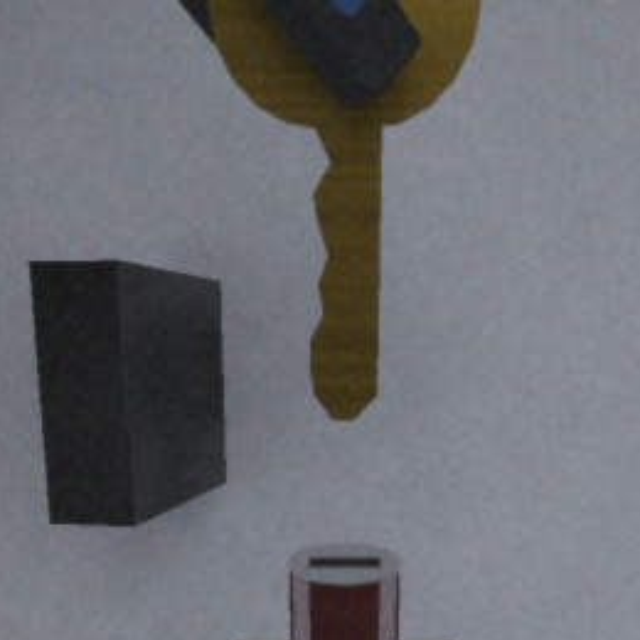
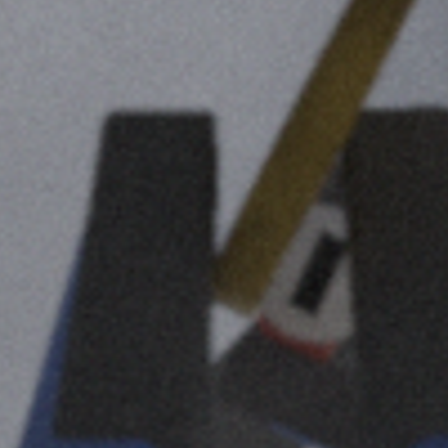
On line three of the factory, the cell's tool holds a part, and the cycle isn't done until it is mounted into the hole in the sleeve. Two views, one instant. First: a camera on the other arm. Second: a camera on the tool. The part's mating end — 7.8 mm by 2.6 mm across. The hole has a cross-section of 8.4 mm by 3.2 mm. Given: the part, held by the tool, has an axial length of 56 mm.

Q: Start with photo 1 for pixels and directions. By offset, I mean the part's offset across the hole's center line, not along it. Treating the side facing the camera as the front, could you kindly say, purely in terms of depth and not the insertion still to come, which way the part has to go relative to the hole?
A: Toward the front

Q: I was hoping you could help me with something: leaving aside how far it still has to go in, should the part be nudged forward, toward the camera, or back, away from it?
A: forward

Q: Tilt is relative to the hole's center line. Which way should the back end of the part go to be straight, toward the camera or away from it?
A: Away from the camera, by 4°.

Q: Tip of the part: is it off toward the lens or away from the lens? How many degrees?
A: Away from the lens, 4°
